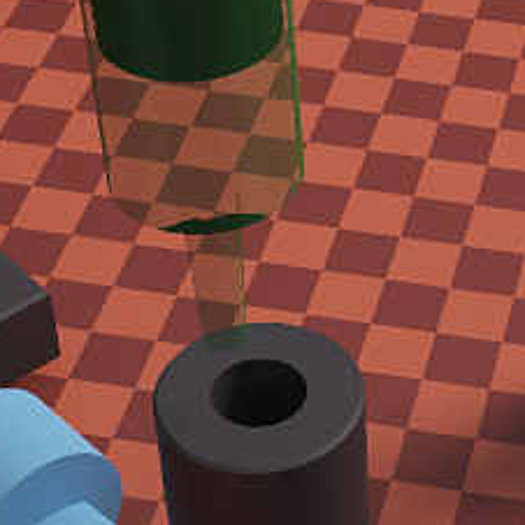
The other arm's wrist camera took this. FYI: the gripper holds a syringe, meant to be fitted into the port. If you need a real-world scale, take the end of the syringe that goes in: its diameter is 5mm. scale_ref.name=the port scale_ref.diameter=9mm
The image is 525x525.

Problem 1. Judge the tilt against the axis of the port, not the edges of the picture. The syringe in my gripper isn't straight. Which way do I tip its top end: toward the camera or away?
Toward the camera.

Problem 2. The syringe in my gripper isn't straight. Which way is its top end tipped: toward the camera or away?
Away from the camera.

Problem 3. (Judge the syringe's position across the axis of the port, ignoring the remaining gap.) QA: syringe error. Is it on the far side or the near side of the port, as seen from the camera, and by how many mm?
Near side, 1.2 mm

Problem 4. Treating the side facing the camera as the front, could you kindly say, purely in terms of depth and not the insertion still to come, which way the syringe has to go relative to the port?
Toward the back

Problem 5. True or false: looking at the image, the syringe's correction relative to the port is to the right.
True
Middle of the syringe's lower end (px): [224, 336]
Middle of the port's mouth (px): [259, 392]
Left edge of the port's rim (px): [210, 397]
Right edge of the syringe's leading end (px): [247, 333]
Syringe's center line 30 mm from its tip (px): [193, 58]
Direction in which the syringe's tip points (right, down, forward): [-0.02, 0.76, 0.64]
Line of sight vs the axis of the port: 45 deg

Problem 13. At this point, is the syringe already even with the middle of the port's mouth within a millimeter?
No
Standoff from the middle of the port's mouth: 8.8 mm
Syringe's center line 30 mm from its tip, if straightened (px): [198, 66]
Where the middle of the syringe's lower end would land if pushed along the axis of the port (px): [231, 404]
